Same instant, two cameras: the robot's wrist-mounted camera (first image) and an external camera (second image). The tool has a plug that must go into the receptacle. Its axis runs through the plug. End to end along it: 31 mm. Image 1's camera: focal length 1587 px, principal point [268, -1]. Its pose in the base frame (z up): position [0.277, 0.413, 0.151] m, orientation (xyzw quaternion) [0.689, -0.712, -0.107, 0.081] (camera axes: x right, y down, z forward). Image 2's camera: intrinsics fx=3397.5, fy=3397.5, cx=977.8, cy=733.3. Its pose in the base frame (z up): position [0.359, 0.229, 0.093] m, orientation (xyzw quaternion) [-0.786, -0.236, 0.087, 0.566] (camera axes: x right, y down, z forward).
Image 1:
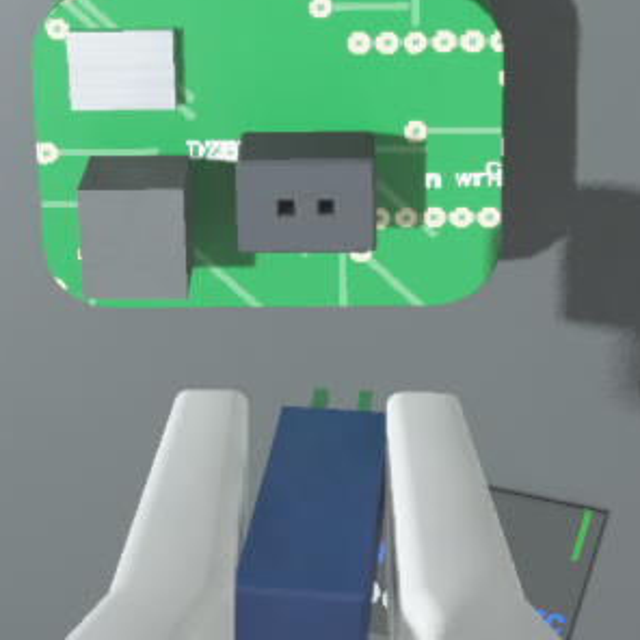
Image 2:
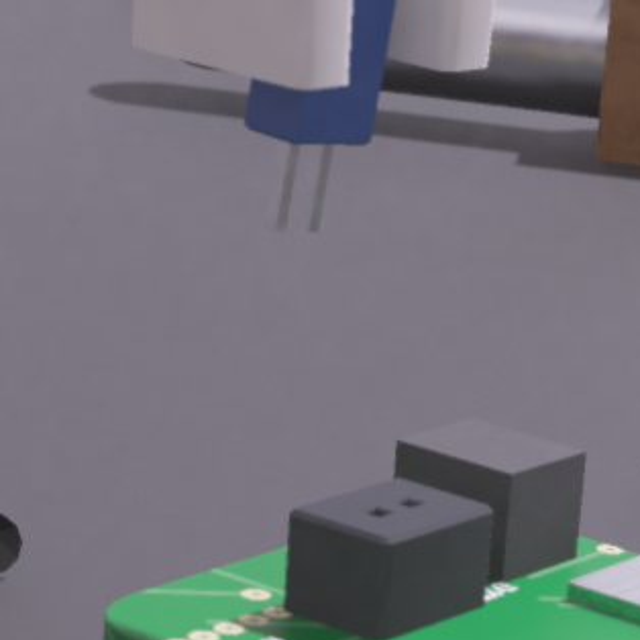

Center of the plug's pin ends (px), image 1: [344, 395]
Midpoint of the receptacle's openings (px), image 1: [306, 208]
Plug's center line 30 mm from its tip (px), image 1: [299, 621]
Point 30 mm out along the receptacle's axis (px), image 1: [303, 375]
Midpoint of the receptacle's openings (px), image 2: [392, 506]
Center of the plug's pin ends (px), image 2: [290, 230]
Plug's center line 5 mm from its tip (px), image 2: [303, 159]
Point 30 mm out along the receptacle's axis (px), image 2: [424, 81]
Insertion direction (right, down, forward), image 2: [-0.13, 0.93, 0.35]
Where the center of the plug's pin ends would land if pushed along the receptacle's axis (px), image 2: [275, 486]
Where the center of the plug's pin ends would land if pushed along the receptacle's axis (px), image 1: [341, 292]
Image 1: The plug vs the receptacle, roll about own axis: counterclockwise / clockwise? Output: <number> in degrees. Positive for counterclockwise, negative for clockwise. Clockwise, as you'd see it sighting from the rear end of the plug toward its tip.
-1
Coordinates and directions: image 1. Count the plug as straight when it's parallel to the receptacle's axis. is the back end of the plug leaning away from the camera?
no
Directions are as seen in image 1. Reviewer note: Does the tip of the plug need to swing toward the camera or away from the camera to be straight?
The tip needs to swing 3° toward the camera.
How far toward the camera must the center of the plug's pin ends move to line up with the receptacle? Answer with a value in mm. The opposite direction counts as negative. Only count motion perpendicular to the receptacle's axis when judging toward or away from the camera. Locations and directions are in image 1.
8
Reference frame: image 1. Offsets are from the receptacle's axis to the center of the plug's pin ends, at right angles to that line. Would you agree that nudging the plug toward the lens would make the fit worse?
No
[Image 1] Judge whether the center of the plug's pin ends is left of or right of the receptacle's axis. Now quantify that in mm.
Right, 3 mm
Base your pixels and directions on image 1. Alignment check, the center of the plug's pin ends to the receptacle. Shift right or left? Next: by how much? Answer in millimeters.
Left, 3 mm
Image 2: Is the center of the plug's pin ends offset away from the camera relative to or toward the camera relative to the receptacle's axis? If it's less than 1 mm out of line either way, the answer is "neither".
Away
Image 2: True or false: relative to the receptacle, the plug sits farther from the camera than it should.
True
